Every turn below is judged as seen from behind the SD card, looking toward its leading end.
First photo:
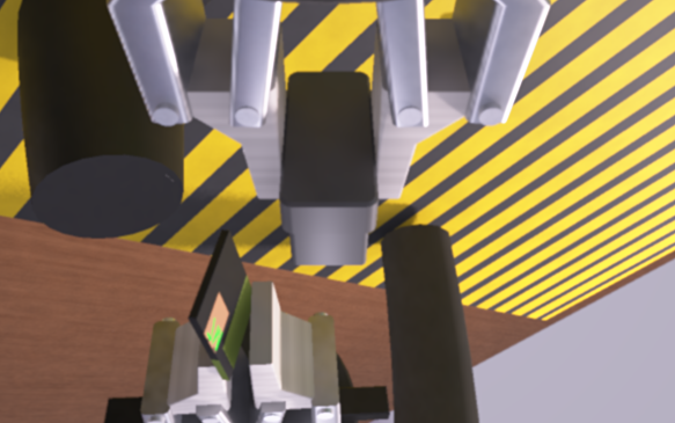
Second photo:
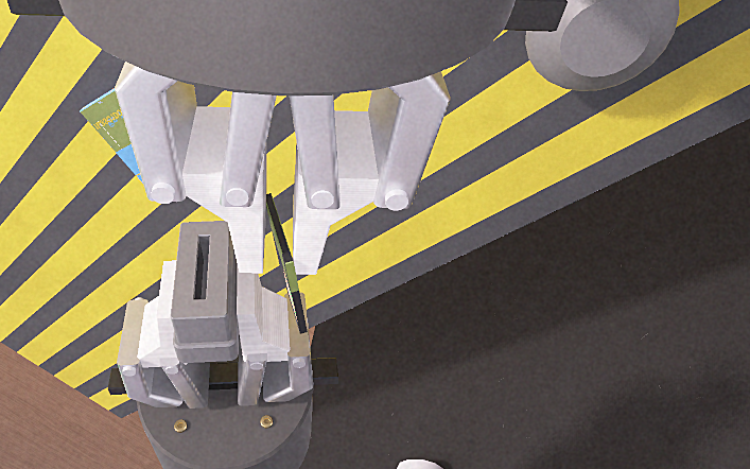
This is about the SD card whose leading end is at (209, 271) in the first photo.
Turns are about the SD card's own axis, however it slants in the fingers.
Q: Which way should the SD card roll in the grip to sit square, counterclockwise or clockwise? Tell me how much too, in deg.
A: clockwise, 15°
